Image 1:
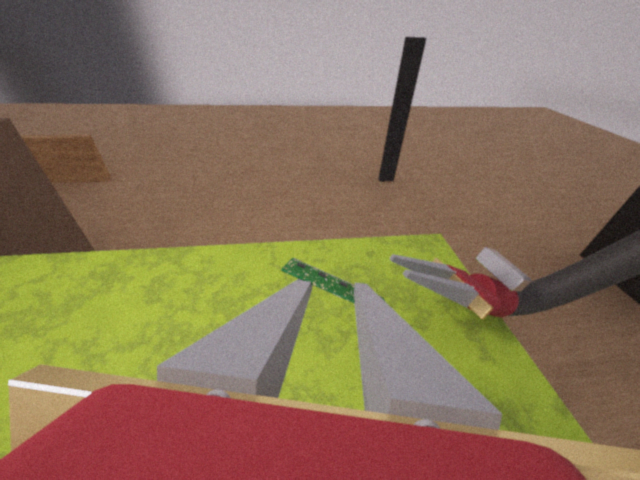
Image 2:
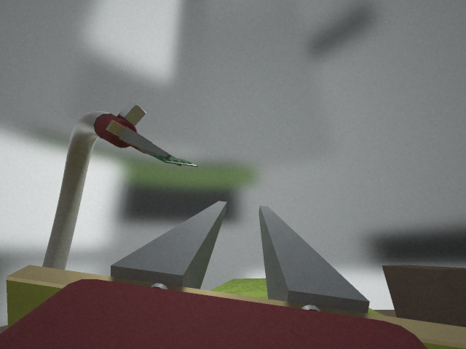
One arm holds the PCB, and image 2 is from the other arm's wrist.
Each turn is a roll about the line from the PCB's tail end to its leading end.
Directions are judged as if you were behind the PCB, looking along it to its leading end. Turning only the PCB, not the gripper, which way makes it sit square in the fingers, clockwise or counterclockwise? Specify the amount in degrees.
Counterclockwise, 18°
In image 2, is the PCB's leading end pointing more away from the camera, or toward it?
Toward
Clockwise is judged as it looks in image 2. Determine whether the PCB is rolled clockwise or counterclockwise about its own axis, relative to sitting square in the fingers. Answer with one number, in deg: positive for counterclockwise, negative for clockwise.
18
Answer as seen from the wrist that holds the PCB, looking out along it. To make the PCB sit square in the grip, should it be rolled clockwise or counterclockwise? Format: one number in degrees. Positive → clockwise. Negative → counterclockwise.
-18
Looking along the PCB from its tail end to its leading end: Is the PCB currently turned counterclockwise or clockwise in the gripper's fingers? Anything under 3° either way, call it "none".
Clockwise
